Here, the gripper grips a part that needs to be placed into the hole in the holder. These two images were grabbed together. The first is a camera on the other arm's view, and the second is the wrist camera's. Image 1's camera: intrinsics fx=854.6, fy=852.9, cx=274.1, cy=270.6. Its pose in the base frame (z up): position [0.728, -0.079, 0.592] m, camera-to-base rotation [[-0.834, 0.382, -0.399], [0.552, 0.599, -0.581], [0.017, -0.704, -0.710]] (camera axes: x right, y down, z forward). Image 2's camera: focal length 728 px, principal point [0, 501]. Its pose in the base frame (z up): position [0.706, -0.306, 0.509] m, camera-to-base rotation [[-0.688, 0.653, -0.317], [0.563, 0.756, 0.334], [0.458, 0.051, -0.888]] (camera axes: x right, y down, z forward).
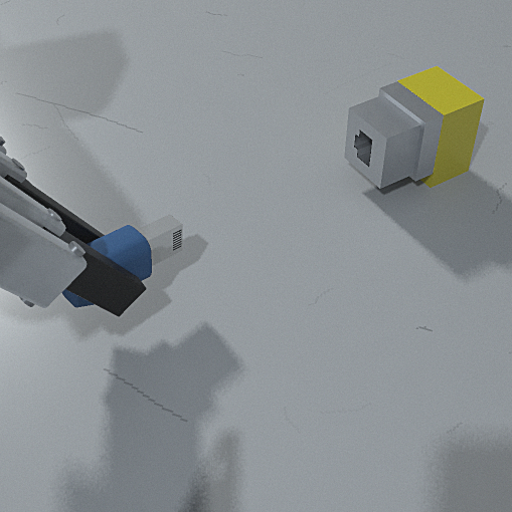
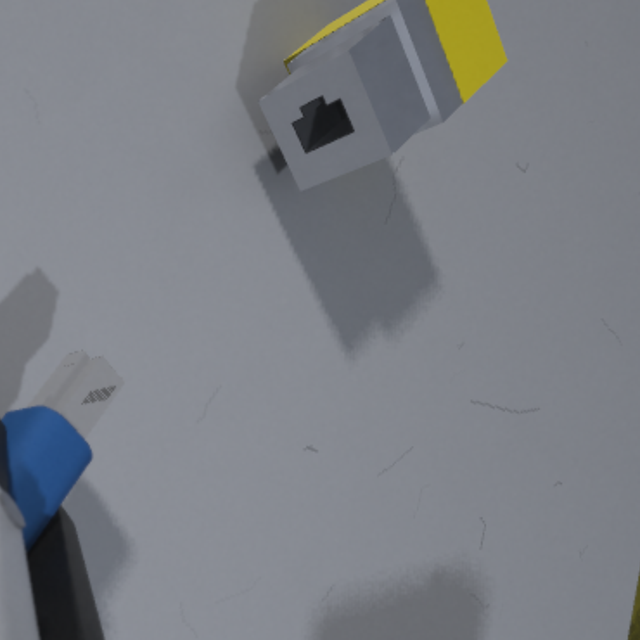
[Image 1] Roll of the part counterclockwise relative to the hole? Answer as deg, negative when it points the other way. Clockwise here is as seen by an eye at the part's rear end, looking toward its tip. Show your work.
Across its tip, its midline runs from [168, 225] to [184, 238]
Matched to the hole, that would run from [168, 225] to [184, 238]
So it's rolled about 0°
Final answer: 0
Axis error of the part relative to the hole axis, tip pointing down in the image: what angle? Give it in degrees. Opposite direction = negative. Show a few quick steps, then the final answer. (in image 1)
Tip at [176, 232]
20 mm back along its center line: [126, 256]
If it were straight, that would be at [122, 254]
The difference has a component of 3.7 px down in the image
At about 3.12 px/mm, that's 3.7 / 3.12 = 1.2 mm
Its rear end leans asin(1.2 / 20) = 3° that way, so its tip points up in the image
Final answer: -3
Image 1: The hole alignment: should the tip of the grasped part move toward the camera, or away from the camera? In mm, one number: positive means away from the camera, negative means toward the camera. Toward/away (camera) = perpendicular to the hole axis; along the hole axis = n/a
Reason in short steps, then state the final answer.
Image 1: tip at [176, 232], hole at [364, 148]
Image 2: tip at [93, 373], hole at [322, 127]
Let g be the gap along the axis, d the offset away from image 1's camera, and s the offset downward in image 1
s ≈ 2.1 mm
In image 1 it looks 67.5 mm out along the axis: 0.85 g + 0.53 d = 67.5
In image 2 it looks 5.7 mm across the axis (down is positive): -0.87 d + 0.5 s = 5.7
Solving: g = 82.7 mm, d = -5.3 mm
Final answer: 5.3
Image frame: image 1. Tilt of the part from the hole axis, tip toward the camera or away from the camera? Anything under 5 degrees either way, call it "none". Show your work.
If it were straight, the part would be seen about 71° from end-on
It's seen about 62° from end-on
Its rear end leans 71 - 62 = 9° toward the camera, so its tip points away from the camera
Final answer: Away
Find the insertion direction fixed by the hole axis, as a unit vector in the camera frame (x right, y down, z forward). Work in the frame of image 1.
[0.83, -0.38, 0.40]
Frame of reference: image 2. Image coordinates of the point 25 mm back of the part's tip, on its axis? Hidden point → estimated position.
[17, 477]
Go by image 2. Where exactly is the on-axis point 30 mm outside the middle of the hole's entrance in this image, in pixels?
[242, 198]
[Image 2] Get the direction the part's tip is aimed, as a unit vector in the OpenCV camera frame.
[0.56, -0.76, 0.32]
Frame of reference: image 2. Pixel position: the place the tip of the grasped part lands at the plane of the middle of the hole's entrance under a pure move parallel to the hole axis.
[341, 145]
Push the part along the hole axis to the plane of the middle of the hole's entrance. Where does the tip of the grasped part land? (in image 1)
[373, 150]
